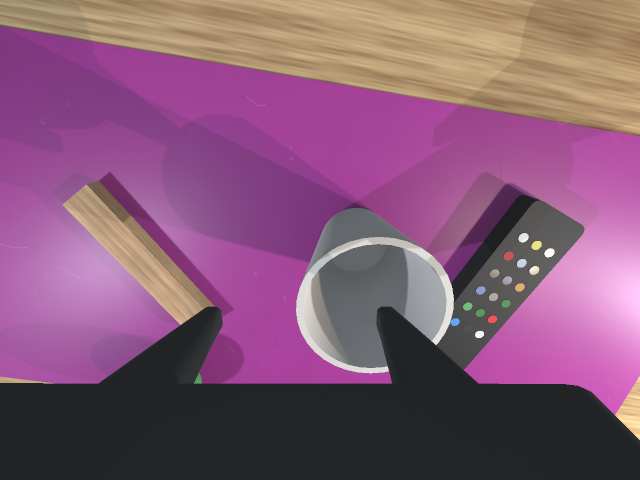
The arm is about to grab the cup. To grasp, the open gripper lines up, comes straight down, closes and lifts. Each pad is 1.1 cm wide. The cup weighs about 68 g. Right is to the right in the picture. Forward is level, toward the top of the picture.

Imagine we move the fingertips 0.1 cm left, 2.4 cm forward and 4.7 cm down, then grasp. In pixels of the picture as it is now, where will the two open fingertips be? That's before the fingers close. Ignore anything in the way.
(242, 227) and (364, 227)

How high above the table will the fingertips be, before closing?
7.3 cm

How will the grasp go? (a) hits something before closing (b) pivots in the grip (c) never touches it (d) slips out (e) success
a

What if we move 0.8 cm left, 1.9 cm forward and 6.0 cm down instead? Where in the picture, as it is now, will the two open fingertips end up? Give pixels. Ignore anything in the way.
(234, 229) and (347, 228)
